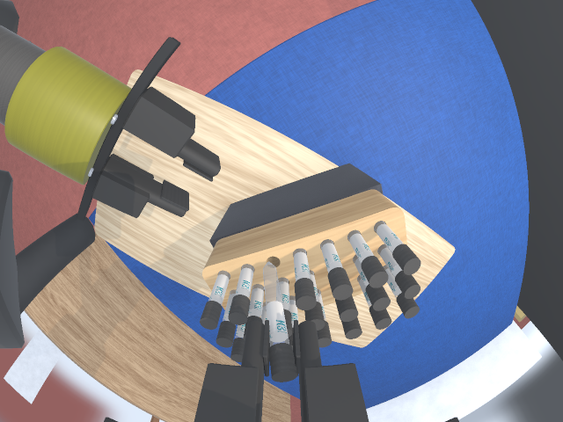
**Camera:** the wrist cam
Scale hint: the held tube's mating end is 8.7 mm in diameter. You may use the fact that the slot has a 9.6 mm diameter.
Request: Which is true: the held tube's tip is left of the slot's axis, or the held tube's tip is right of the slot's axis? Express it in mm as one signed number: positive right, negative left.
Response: -3.0
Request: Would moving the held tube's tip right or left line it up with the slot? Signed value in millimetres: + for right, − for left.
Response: 3.0
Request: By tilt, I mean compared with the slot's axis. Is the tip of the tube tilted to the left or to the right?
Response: The tip is tilted to the left.
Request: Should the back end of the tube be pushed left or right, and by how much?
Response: Left, 7°
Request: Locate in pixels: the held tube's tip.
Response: (268, 262)
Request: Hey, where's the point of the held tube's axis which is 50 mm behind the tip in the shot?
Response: (276, 318)
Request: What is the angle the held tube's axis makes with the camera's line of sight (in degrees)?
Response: 35°
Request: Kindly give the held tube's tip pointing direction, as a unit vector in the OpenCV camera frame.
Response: [-0.12, -0.38, 0.92]
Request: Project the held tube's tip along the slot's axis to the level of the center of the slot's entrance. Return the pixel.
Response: (268, 262)
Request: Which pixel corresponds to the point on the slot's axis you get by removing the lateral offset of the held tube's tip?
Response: (273, 263)
